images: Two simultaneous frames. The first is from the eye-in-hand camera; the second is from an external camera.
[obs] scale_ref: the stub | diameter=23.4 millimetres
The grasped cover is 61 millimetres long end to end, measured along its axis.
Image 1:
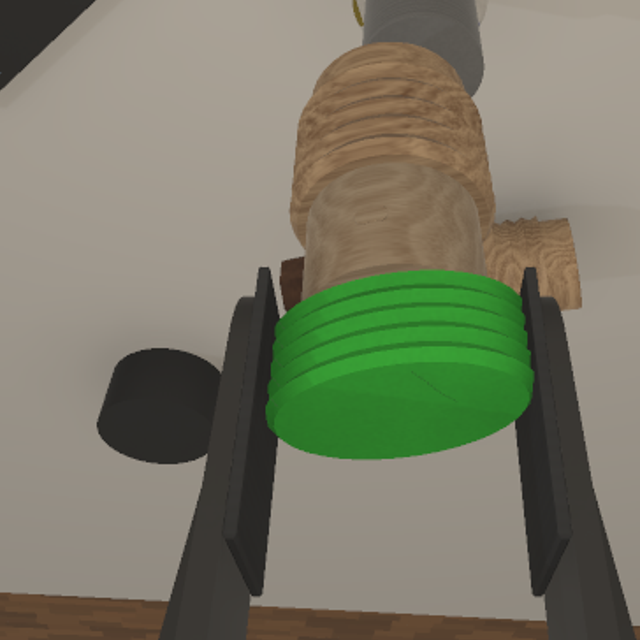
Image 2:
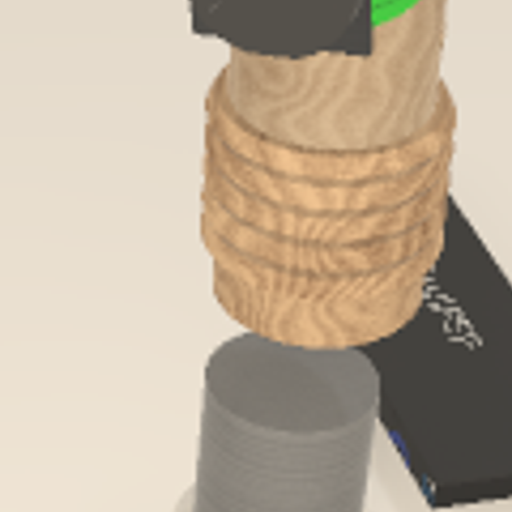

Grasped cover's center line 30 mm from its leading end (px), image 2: [332, 91]
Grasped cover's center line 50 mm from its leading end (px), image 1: [397, 336]
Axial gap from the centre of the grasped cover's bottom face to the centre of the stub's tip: 11.2 mm
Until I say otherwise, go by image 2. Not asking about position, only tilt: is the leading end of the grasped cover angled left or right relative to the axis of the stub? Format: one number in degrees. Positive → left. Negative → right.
-2
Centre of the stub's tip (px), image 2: [292, 378]
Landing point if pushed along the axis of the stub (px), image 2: [309, 354]
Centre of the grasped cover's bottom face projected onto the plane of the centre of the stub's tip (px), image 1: [389, 70]
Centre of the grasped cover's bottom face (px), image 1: [389, 105]
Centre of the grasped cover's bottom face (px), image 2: [317, 286]
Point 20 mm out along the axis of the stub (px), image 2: [307, 253]
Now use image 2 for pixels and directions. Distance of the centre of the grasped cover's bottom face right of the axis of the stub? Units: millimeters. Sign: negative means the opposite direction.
1.8
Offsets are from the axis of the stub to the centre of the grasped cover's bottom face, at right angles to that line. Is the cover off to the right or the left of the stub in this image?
The right
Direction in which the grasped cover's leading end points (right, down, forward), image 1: [-0.03, -0.64, 0.76]
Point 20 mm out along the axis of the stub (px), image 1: [424, 135]
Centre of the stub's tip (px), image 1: [422, 70]
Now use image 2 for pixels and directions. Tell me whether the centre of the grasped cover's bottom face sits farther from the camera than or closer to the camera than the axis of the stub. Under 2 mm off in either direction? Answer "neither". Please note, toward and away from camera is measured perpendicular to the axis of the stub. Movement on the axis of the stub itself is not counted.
Farther
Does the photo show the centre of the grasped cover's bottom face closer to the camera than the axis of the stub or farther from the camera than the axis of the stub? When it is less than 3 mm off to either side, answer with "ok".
Farther
